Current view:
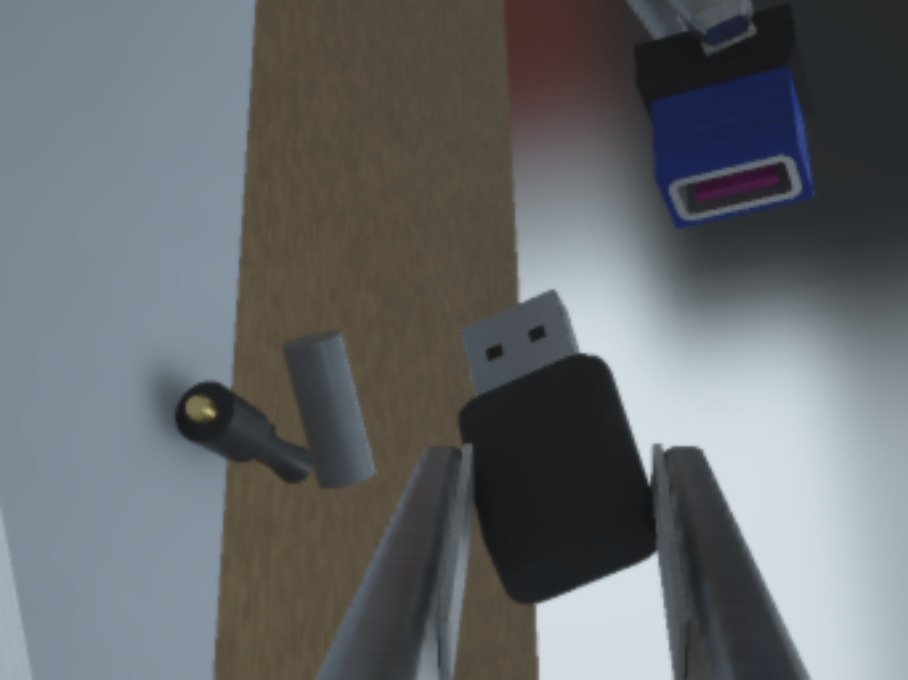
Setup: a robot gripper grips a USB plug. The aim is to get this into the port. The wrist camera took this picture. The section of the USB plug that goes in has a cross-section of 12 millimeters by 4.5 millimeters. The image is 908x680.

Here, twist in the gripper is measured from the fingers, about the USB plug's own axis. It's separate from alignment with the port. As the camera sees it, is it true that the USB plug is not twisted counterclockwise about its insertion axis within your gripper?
No
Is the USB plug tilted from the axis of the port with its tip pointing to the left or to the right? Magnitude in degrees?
Left, 14°
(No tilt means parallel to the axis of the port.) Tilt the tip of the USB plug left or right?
Right
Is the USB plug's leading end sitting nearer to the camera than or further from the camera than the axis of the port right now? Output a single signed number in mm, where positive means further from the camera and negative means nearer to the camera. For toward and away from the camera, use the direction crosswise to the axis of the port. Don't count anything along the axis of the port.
6
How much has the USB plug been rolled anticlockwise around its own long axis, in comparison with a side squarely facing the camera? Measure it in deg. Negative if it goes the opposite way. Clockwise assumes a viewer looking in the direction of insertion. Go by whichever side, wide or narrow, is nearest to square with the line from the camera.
13
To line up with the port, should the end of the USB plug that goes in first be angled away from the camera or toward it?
toward
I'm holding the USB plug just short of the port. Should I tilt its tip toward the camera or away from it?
Toward the camera.
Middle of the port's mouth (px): (735, 188)
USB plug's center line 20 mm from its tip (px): (550, 451)
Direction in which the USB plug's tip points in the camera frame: [-0.21, -0.72, 0.66]
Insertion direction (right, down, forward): [0.02, -0.82, 0.58]
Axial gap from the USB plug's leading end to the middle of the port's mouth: 14 mm
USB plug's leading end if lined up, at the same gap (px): (743, 278)
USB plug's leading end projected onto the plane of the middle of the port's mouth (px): (517, 231)
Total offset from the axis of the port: 27 mm
